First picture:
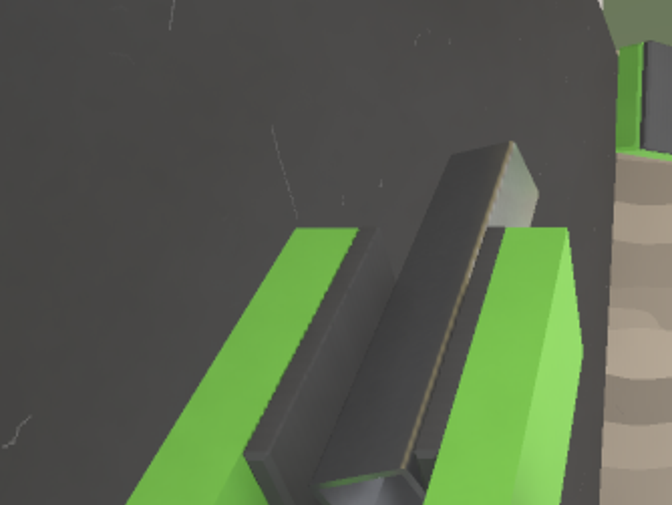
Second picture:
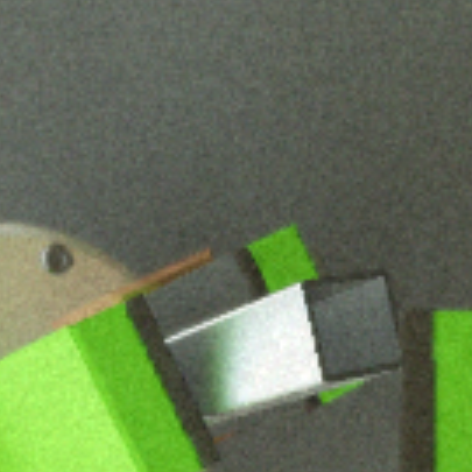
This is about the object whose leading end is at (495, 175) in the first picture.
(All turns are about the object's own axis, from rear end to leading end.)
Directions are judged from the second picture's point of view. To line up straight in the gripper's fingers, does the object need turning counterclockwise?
yes
